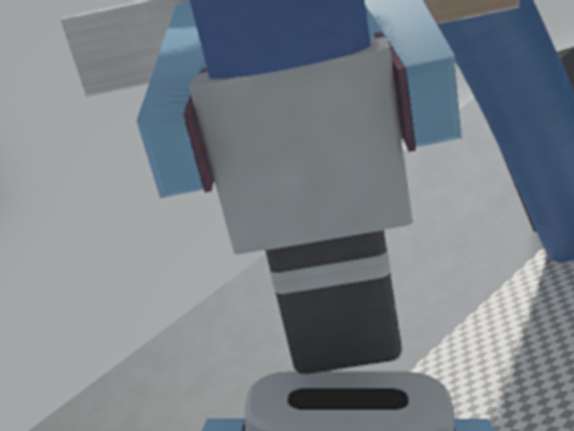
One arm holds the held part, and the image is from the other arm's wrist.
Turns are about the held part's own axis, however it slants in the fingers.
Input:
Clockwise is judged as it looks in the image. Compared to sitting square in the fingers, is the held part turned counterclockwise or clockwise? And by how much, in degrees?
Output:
3 degrees clockwise

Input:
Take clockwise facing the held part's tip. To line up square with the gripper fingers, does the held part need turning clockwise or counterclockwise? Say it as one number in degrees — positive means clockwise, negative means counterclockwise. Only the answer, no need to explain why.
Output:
3

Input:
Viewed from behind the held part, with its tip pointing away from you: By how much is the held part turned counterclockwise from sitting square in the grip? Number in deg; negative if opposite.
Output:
-3
